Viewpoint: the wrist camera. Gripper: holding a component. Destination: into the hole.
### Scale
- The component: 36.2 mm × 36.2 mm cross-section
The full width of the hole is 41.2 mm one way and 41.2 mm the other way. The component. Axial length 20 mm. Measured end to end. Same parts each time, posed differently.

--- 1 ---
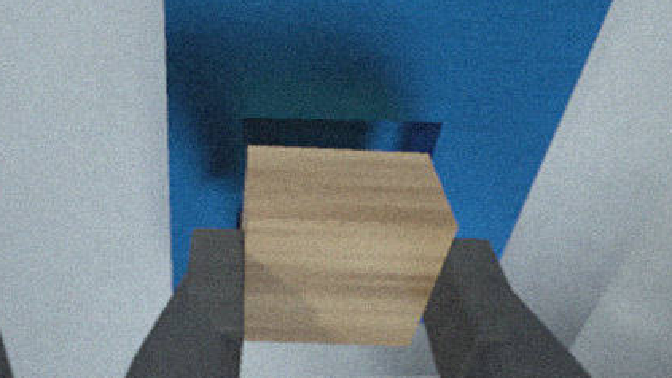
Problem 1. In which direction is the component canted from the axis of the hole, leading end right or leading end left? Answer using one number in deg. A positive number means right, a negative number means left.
+3.5
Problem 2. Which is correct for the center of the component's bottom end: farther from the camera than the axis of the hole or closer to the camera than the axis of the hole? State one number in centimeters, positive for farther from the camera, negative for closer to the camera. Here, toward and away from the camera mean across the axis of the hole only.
+0.13
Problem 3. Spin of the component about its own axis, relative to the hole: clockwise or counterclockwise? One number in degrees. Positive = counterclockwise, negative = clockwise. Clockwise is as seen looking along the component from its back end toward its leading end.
0.0
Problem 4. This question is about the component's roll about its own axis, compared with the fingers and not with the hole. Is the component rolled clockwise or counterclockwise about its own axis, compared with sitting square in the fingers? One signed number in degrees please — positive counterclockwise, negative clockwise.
0.0
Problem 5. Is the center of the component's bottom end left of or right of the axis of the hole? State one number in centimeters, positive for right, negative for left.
-0.18
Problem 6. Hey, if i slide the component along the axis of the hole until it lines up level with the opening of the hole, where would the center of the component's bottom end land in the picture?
(323, 204)

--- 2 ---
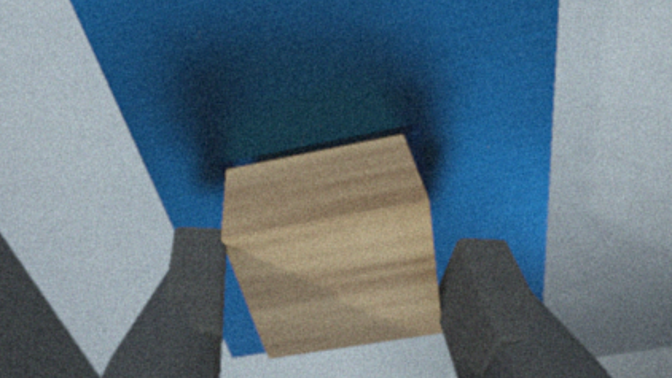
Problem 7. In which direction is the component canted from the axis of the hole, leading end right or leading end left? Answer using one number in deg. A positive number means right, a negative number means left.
0.0
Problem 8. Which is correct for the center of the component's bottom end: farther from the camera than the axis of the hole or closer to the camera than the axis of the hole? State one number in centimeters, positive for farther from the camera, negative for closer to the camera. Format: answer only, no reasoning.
-0.05
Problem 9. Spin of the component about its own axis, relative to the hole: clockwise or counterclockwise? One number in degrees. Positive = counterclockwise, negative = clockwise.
0.0
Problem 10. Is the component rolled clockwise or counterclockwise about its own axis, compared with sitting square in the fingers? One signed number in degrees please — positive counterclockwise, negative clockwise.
+18.0
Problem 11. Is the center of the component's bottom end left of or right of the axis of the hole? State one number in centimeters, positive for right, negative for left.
-0.12
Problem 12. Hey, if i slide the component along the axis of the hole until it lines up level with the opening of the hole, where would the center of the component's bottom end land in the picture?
(328, 217)

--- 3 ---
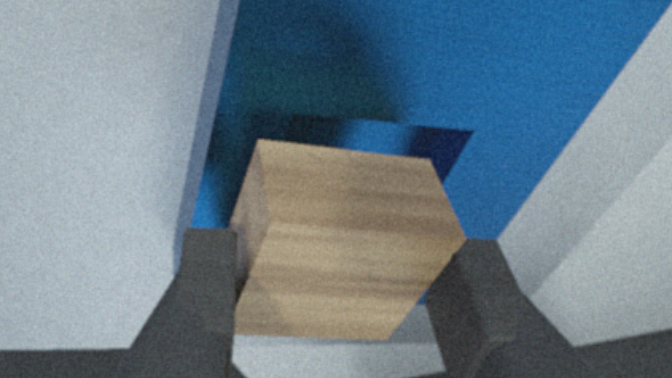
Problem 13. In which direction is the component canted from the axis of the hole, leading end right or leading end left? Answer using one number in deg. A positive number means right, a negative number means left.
+3.1
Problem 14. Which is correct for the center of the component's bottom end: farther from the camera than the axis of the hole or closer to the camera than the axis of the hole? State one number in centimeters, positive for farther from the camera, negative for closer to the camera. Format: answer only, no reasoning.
-0.42
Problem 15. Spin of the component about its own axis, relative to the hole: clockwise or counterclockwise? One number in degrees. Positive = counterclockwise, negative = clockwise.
-1.2
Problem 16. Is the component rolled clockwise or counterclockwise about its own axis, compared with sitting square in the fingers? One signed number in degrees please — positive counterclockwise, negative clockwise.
-10.2
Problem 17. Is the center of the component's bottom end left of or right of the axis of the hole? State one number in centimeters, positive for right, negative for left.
-0.88
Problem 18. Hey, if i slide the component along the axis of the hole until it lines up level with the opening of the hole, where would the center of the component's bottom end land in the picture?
(313, 193)

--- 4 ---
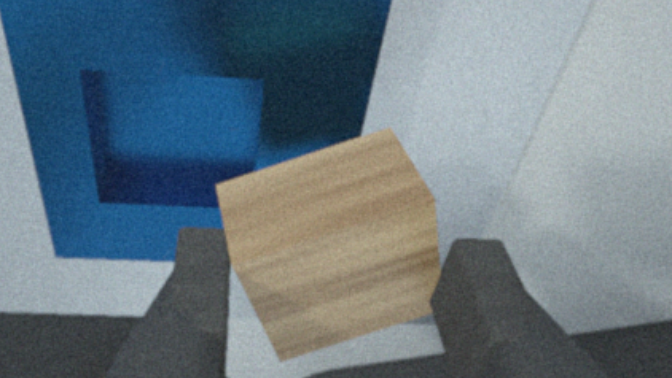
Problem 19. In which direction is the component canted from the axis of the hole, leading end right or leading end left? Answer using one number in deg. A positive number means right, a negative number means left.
-10.4
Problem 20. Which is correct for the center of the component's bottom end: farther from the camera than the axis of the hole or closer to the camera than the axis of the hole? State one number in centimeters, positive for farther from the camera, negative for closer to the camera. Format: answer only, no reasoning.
+0.09
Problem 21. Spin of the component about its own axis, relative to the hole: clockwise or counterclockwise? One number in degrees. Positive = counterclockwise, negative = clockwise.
+19.2
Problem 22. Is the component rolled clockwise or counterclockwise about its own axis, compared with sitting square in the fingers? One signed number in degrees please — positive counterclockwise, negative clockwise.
+19.1
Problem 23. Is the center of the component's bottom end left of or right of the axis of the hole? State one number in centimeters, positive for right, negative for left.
+3.39
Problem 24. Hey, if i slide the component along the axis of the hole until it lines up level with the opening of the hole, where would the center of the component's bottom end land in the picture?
(310, 151)

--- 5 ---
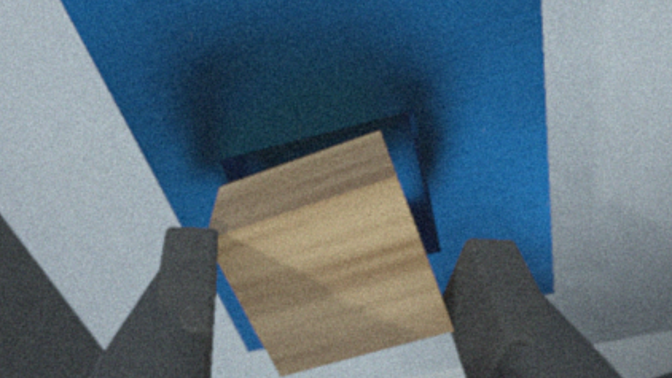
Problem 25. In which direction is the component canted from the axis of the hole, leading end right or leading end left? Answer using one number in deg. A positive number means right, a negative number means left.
+1.3
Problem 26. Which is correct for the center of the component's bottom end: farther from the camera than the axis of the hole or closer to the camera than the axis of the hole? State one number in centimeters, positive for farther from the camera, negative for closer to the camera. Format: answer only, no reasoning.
+0.21
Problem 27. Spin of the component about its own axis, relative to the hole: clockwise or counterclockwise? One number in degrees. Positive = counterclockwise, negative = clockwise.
+5.8
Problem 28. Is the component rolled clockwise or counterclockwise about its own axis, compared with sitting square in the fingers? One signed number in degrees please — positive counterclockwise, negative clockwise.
+27.1
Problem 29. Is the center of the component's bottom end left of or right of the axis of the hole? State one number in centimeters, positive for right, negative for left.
-0.27
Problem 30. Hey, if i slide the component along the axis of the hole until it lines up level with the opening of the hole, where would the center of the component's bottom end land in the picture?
(325, 217)

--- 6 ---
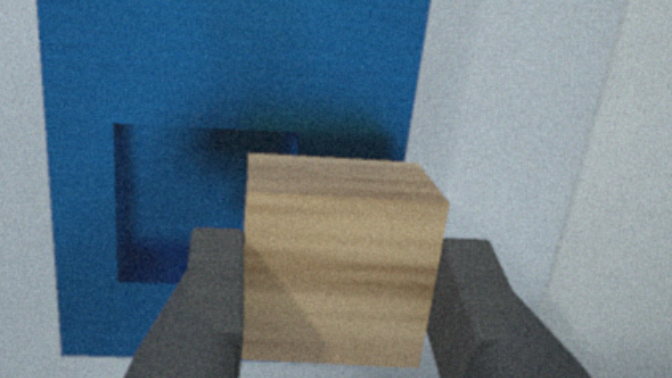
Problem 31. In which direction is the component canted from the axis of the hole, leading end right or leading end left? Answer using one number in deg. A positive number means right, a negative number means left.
+1.4
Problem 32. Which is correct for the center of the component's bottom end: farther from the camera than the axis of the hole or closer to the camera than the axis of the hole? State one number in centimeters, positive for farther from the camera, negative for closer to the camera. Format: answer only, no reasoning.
+0.41
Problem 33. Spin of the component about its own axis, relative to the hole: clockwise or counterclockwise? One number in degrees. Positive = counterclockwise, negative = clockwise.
0.0
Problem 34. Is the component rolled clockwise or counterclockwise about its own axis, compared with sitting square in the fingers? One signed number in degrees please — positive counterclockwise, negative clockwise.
0.0
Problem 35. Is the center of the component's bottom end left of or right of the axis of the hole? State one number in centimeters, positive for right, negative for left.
+2.72
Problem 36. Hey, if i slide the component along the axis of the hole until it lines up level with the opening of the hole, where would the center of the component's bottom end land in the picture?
(320, 216)

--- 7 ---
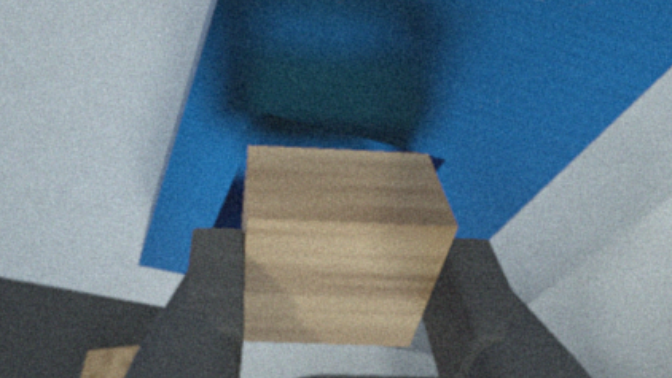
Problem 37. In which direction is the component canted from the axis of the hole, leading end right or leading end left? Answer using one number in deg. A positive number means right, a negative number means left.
-3.4
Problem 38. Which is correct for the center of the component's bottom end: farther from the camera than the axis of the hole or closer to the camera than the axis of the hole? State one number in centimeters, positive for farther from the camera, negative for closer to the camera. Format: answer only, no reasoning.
-0.22
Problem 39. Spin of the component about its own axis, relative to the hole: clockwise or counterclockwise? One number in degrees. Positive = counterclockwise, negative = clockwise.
+13.7
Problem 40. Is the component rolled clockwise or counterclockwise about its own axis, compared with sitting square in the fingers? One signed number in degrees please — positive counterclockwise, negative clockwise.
0.0
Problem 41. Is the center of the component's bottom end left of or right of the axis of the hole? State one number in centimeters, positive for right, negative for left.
+0.11
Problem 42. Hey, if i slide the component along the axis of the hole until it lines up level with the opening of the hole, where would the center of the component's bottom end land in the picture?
(324, 190)
